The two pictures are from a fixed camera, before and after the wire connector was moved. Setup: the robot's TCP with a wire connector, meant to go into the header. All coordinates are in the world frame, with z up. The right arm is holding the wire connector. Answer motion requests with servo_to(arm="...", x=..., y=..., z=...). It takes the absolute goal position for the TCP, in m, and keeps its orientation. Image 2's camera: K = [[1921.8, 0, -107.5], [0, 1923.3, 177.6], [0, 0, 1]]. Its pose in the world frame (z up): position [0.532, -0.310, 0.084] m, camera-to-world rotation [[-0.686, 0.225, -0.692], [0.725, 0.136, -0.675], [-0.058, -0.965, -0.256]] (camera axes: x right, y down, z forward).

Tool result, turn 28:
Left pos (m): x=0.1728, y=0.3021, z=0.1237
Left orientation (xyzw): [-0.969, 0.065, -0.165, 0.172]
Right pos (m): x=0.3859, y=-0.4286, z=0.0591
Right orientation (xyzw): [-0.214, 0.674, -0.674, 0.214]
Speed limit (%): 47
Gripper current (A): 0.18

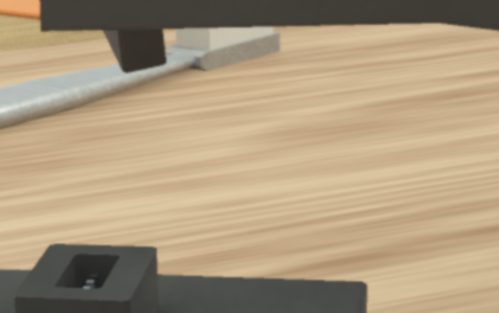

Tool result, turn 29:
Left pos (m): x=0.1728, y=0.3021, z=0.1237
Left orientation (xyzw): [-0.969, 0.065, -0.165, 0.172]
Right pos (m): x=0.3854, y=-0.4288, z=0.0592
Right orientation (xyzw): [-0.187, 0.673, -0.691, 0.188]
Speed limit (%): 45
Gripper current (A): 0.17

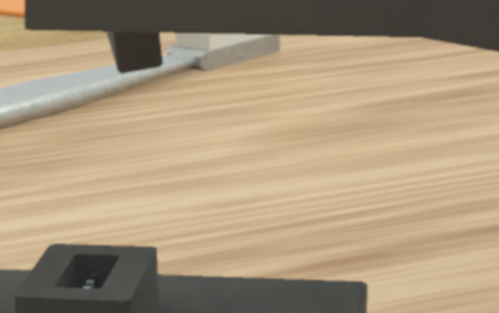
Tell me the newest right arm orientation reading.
[-0.187, 0.673, -0.691, 0.188]
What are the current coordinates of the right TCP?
x=0.3854, y=-0.4288, z=0.0592
